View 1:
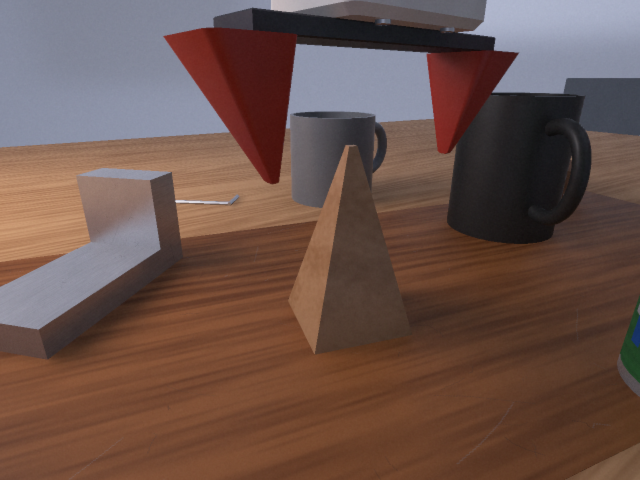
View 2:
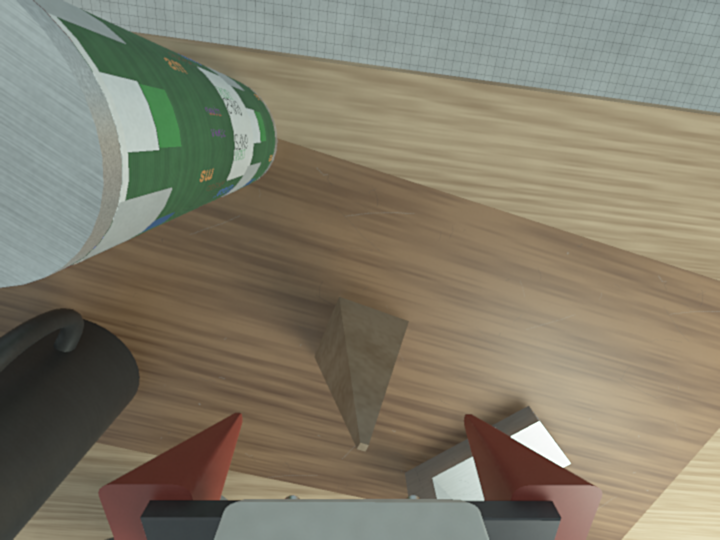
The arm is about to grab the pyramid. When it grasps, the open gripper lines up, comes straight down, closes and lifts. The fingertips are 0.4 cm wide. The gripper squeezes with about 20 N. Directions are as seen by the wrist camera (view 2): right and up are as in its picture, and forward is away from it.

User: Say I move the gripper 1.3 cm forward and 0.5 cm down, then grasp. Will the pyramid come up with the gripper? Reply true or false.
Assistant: true

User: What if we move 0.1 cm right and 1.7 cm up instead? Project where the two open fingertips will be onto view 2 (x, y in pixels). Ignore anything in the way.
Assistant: [244, 378] and [466, 379]

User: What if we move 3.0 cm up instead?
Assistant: [242, 348] and [464, 349]

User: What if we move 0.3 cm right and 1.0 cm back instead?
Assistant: [241, 427] and [478, 428]

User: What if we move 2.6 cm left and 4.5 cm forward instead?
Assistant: [222, 383] and [393, 384]

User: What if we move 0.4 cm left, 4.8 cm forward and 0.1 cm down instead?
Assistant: [262, 383] and [431, 384]
